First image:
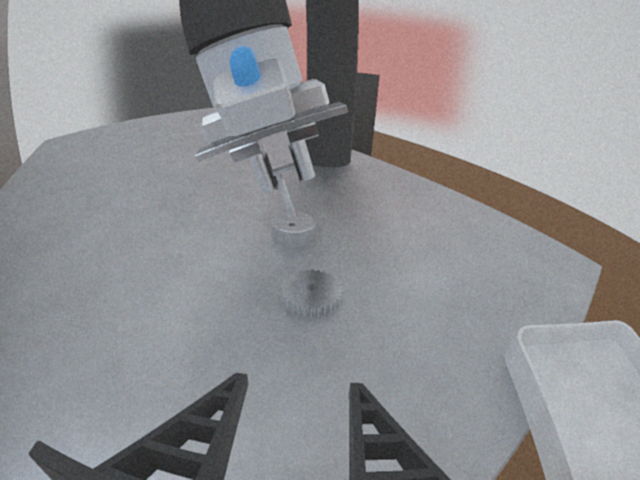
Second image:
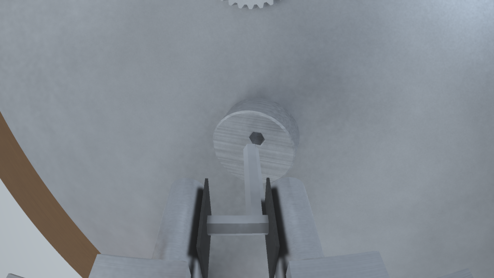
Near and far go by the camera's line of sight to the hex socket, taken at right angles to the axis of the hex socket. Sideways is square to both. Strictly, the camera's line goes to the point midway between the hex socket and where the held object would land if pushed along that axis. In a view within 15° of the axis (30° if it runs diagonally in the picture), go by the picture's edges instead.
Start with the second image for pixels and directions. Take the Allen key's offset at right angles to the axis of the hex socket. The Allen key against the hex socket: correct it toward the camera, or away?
toward the camera

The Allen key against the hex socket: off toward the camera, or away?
away

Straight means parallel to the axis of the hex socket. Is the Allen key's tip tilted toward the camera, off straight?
No.

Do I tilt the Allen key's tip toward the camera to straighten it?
Yes.

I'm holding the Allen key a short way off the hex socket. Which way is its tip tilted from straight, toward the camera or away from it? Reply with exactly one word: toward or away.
away

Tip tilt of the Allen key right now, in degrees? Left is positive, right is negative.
+17°

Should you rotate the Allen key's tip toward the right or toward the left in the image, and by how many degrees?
Toward the right, 17°
